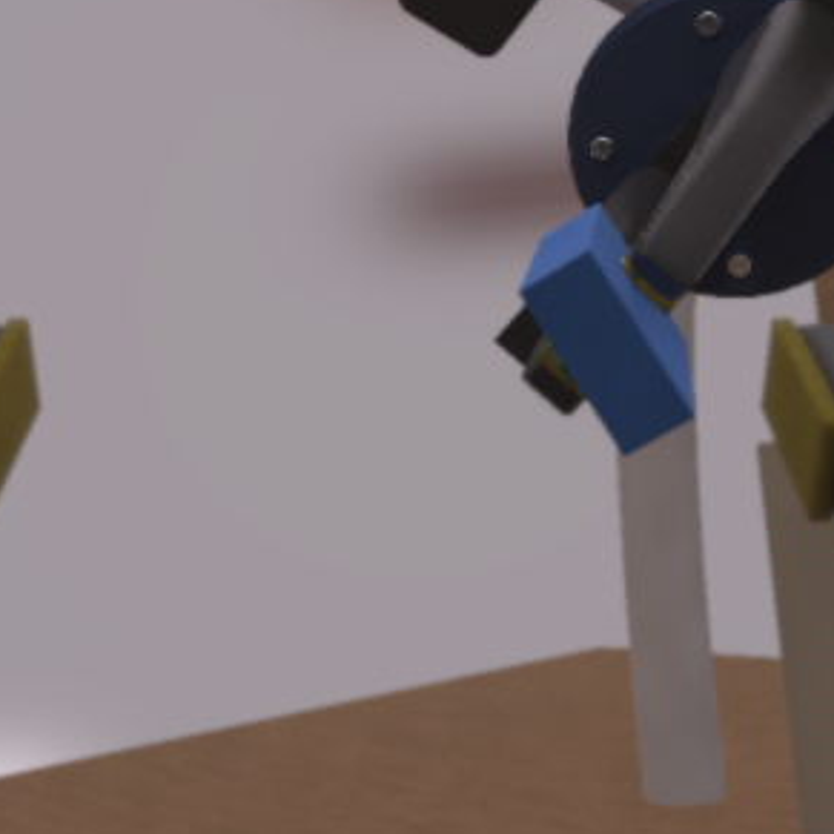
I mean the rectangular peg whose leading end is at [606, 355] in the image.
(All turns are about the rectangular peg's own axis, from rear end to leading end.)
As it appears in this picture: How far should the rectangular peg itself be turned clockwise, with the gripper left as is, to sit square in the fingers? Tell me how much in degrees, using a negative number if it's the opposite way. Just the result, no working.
-19
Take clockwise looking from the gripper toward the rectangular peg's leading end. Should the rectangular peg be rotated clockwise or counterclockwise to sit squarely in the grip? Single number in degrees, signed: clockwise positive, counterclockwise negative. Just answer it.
19
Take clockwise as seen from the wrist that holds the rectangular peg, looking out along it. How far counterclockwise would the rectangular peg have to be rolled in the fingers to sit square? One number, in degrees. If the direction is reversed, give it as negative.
-19
